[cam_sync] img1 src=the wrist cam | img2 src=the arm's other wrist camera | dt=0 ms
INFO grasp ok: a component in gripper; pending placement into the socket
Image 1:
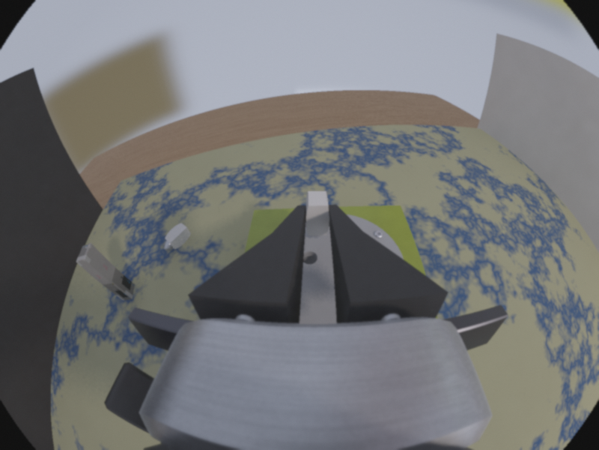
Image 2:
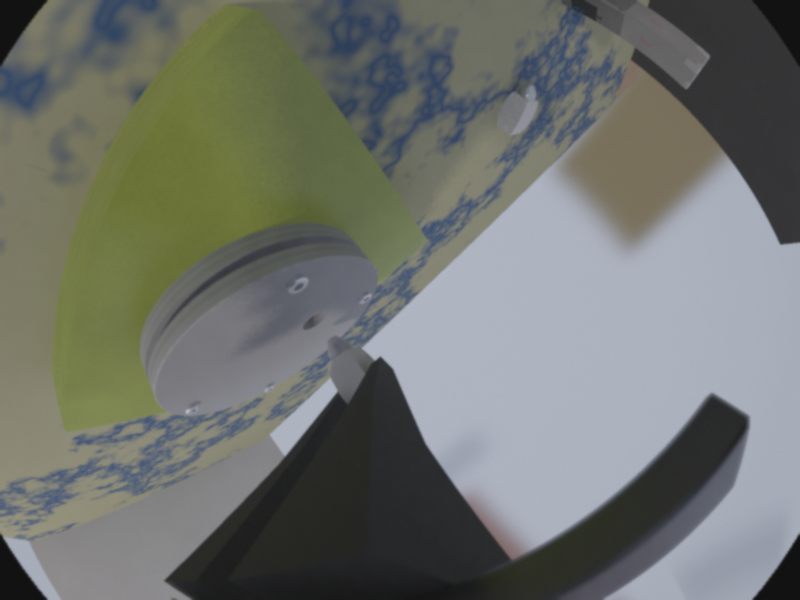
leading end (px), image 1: (316, 236)
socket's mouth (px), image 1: (309, 257)
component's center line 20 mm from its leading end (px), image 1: (317, 217)
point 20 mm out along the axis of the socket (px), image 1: (308, 241)
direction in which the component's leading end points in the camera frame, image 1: [0.04, 0.68, 0.73]
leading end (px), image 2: (331, 338)
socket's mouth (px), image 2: (314, 320)
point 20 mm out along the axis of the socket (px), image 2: (343, 361)
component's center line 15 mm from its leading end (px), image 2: (350, 366)
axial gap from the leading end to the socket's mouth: 6 mm
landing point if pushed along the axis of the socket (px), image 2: (324, 328)
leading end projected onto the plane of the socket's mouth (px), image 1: (316, 240)

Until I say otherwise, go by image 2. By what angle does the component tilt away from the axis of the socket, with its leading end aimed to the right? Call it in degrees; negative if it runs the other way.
1.4

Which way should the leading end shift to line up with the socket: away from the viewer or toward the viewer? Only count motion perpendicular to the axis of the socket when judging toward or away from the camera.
toward

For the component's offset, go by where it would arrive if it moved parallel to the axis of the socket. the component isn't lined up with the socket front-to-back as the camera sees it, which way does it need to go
forward, toward the camera

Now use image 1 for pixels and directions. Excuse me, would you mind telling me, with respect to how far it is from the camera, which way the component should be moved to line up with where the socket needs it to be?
Nearer the camera
